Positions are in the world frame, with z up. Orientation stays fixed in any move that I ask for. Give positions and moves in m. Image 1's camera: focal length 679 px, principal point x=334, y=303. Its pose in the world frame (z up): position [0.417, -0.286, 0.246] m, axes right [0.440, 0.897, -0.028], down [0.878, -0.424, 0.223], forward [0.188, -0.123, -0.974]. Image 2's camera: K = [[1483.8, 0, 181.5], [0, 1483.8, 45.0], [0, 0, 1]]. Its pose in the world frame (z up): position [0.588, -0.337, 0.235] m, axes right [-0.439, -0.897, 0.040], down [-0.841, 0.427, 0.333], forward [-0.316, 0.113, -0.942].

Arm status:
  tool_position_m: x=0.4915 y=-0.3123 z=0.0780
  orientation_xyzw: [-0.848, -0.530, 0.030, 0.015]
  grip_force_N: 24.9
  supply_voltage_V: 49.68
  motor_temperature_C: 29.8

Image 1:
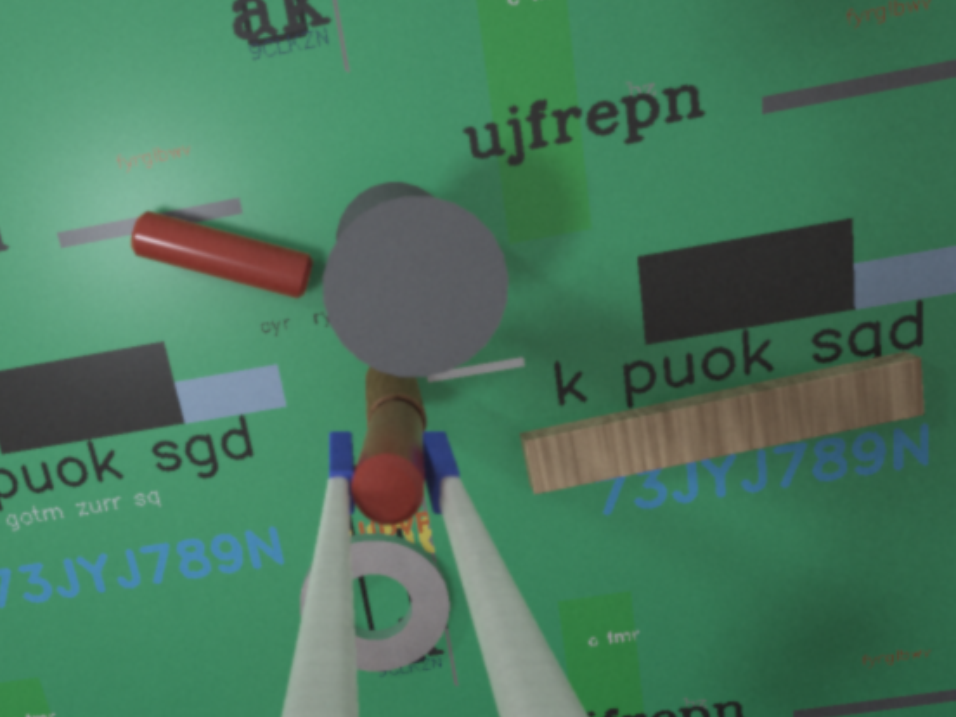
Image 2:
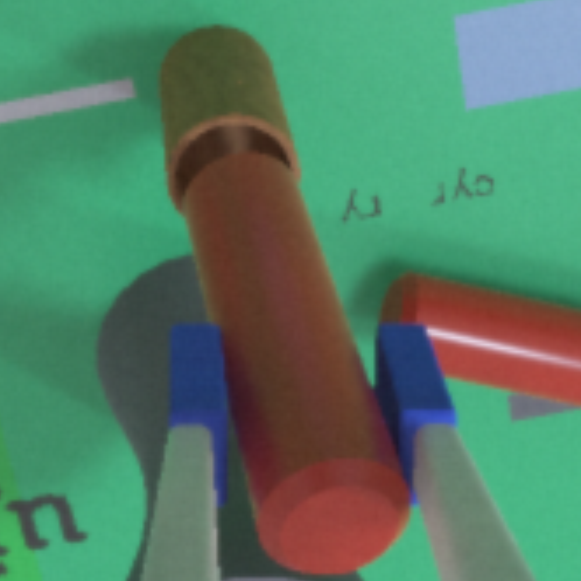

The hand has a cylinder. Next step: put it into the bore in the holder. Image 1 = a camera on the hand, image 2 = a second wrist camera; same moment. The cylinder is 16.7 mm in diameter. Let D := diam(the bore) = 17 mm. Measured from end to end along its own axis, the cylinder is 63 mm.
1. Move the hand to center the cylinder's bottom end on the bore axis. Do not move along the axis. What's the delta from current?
x=0.0009 y=0.0002 z=0.0000
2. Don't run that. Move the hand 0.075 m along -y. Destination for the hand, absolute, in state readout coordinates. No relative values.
x=0.4915 y=-0.3873 z=0.0780
